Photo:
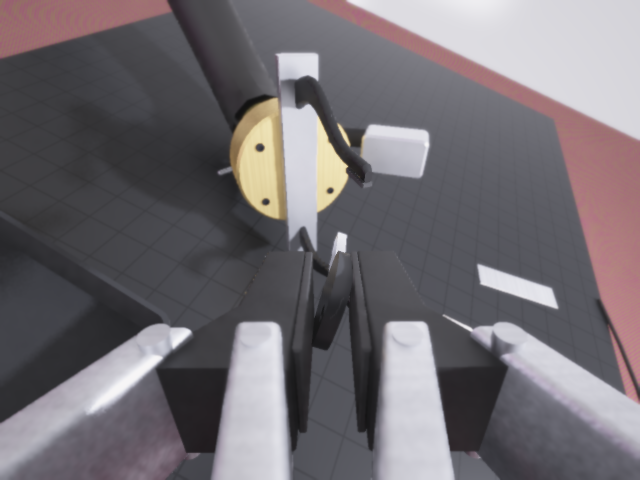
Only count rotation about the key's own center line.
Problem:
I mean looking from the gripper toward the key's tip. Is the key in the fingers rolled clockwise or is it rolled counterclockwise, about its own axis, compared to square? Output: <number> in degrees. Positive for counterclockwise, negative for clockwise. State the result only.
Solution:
-18
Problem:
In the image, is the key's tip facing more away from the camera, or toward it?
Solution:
away
